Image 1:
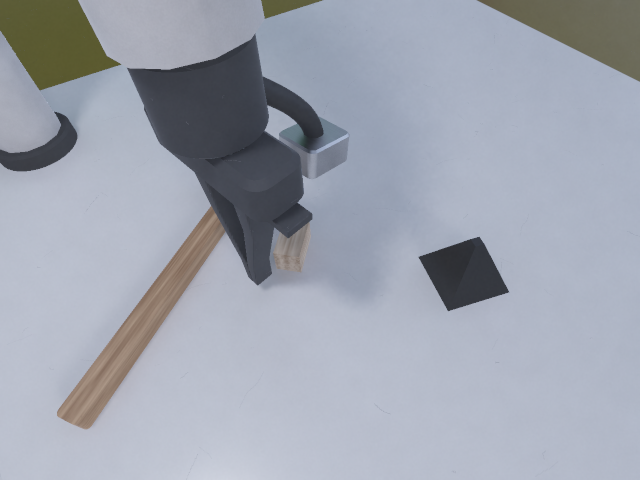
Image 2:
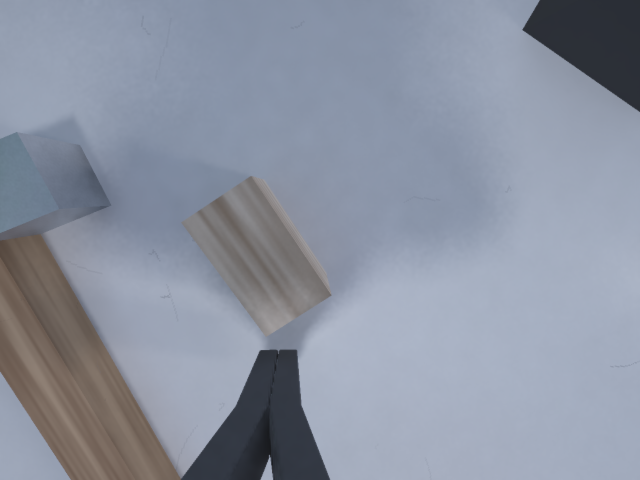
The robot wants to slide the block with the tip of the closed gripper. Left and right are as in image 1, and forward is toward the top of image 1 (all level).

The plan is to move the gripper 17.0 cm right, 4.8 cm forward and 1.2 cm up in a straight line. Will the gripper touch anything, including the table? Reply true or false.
true
